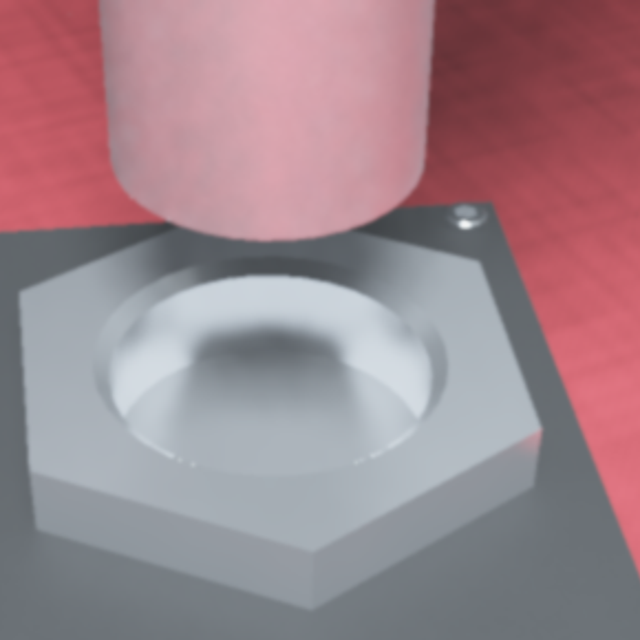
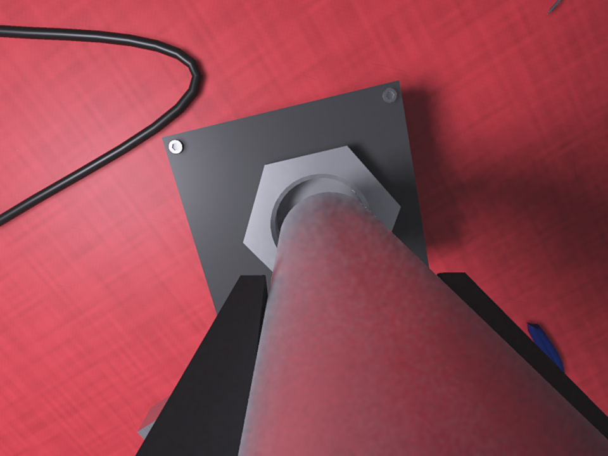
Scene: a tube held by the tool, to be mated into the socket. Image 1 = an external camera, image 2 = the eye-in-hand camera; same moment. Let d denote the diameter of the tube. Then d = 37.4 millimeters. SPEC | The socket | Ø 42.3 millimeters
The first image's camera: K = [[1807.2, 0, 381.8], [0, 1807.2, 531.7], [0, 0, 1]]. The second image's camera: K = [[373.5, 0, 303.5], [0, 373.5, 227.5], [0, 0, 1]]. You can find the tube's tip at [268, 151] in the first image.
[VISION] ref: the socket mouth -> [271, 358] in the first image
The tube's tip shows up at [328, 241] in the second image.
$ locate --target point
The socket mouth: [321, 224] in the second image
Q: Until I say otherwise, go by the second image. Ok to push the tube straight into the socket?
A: Yes. It's lined up and straight, so guide it straight in.
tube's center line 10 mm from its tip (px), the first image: [267, 76]
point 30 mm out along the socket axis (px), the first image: [272, 158]
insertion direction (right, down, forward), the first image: [-0.04, 0.73, 0.69]
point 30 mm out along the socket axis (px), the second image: [326, 242]
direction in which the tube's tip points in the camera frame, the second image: [-0.02, -0.23, 0.97]
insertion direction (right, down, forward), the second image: [-0.02, -0.23, 0.97]
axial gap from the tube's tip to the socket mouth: 30.3 mm
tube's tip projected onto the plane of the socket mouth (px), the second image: [323, 223]
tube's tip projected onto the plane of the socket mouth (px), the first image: [267, 353]
